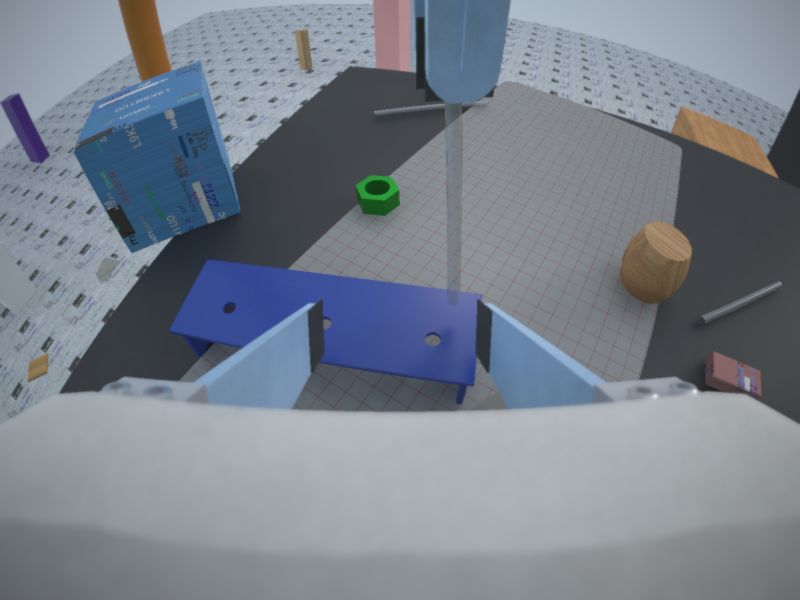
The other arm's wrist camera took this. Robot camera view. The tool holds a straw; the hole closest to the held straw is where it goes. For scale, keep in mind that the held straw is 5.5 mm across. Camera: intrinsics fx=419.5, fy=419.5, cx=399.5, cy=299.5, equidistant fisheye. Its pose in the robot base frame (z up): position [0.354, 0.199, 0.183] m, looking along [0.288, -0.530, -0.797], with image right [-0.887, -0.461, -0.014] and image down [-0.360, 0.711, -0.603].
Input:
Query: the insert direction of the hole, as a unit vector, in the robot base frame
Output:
[0.00, 0.00, -1.00]

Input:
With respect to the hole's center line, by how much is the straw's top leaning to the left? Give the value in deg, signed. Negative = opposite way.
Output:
5

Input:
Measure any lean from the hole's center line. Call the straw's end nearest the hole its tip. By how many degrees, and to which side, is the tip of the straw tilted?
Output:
5° to the right

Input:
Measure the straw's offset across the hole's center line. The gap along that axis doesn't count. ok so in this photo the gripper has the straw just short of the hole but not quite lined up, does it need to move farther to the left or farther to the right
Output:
farther to the left

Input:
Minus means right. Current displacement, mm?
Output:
-6.6 mm

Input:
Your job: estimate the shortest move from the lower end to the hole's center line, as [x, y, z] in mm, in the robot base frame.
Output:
[2.4, 14.1, 0.0]

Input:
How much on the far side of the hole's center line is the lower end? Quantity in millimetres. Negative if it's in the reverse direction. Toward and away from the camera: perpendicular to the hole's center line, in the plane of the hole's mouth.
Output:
12.6

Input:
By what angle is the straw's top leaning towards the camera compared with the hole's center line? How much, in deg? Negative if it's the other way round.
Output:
-11

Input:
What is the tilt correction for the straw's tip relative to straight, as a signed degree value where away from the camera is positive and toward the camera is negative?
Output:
+11°

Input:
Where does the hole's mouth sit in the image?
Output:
[433, 338]

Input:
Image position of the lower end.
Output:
[453, 301]

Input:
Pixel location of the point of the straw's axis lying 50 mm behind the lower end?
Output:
[454, 194]

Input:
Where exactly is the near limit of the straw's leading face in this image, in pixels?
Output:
[452, 305]

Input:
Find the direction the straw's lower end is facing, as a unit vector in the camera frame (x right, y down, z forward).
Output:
[0.07, 0.75, 0.66]

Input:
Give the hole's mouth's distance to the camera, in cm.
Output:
18.0 cm

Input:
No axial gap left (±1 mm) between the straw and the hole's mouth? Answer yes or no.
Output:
no

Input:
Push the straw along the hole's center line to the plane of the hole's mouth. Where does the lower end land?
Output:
[451, 317]

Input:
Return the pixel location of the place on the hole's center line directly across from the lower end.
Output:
[434, 323]

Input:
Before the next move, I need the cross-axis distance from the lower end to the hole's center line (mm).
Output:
14.3 mm
